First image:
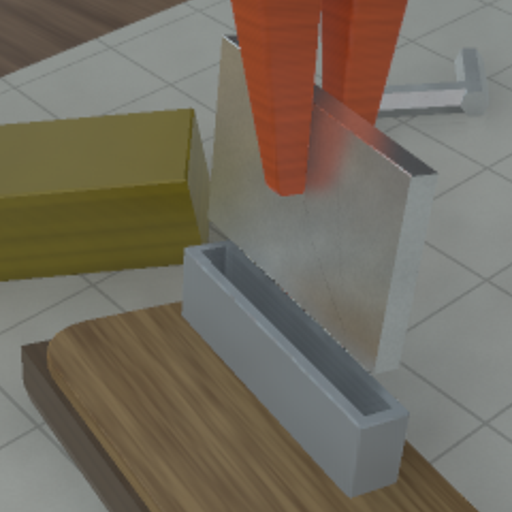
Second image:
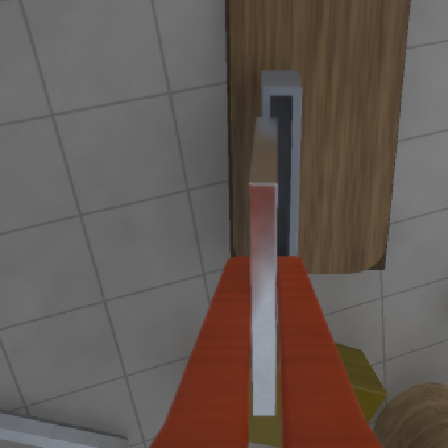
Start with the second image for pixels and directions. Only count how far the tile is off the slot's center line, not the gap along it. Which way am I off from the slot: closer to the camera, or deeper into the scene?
Deeper into the scene.

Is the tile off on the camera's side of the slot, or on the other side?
the other side

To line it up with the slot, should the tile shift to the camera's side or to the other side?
the camera's side

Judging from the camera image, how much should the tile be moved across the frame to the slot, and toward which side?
3.9 mm toward the right

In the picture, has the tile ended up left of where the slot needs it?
Yes
